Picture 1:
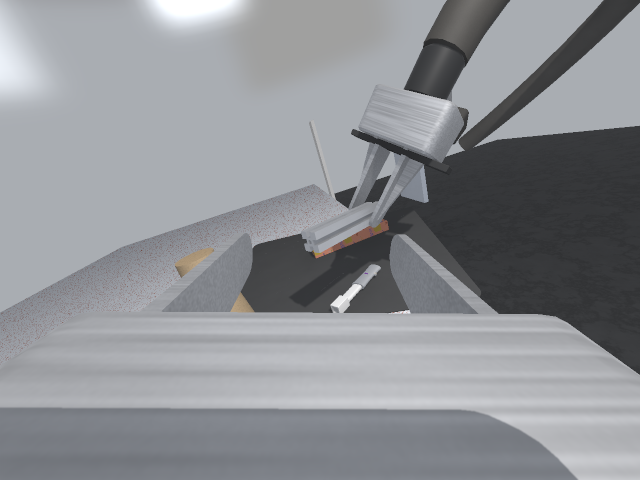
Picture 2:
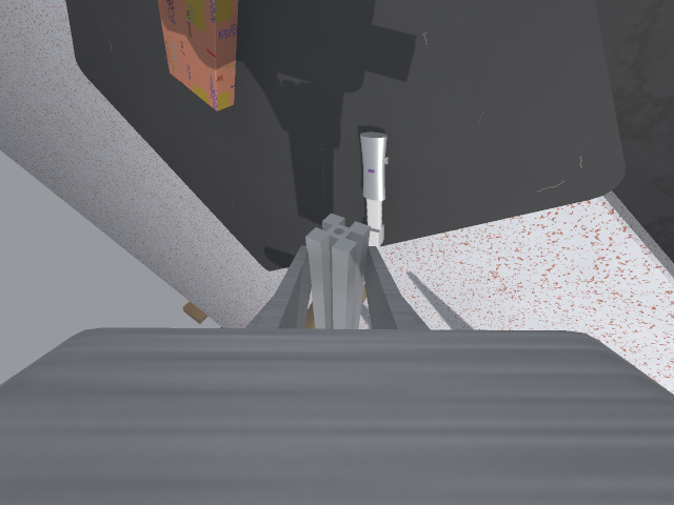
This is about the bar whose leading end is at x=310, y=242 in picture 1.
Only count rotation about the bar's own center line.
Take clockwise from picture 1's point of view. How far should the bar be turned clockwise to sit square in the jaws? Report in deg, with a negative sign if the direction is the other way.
29.7
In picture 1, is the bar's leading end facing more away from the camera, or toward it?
Toward
